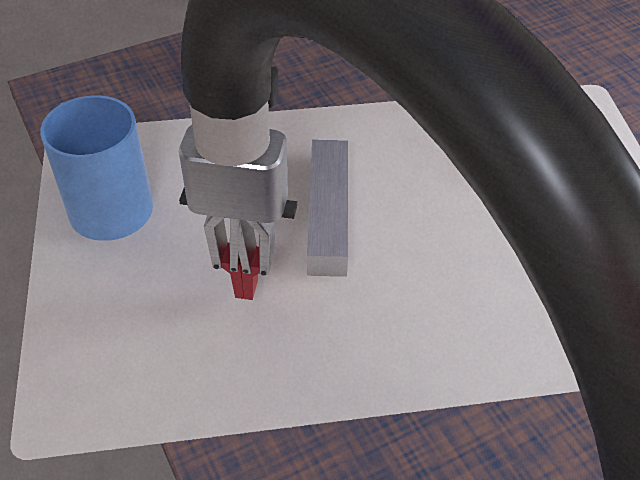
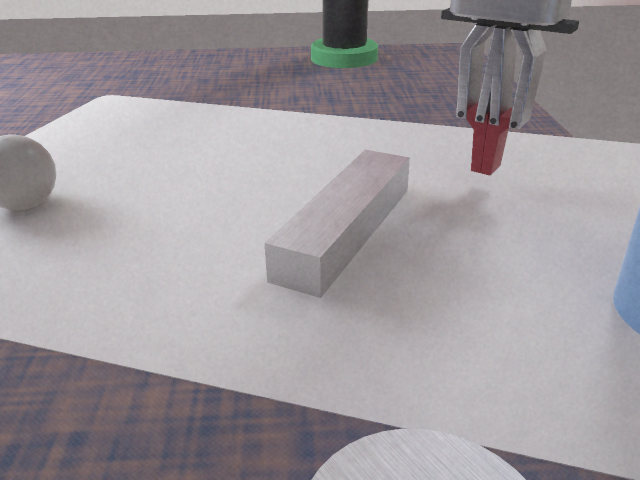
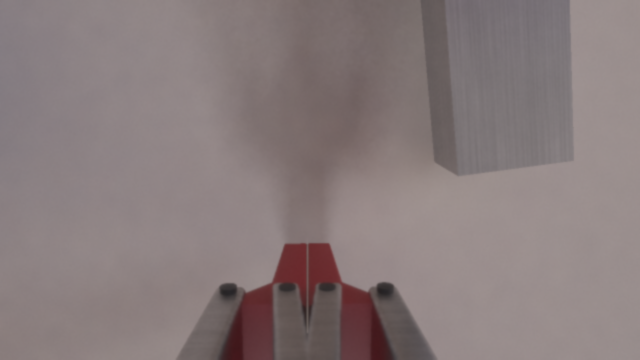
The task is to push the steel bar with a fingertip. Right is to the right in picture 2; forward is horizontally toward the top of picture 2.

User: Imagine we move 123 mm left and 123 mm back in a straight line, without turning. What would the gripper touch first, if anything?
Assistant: The steel bar
